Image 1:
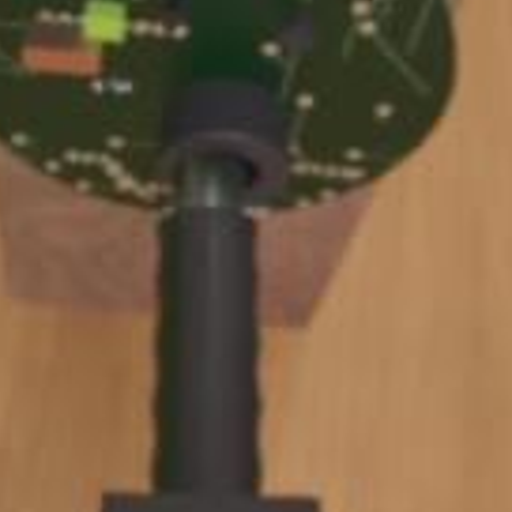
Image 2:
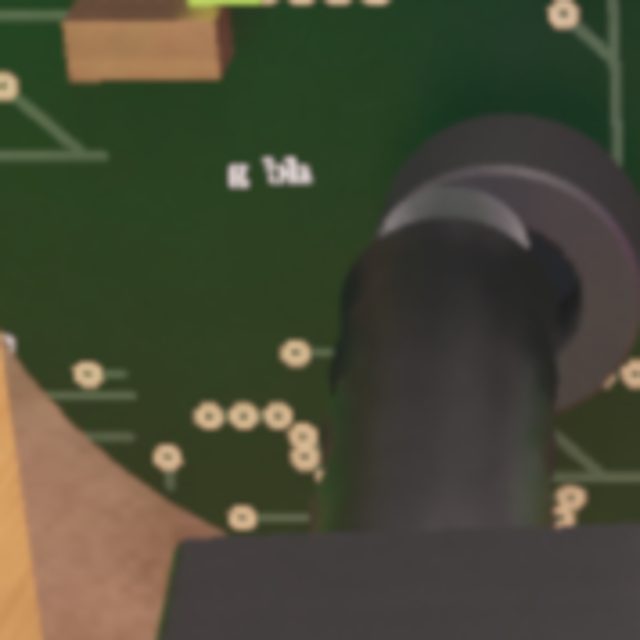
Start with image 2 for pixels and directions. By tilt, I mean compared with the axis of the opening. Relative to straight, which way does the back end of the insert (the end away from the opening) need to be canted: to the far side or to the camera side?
Camera side

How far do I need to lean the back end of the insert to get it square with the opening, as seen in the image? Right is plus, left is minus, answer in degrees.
-5°

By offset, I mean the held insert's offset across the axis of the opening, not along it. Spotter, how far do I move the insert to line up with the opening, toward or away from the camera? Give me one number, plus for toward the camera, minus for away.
-3.7 mm

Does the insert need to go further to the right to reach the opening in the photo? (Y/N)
Y
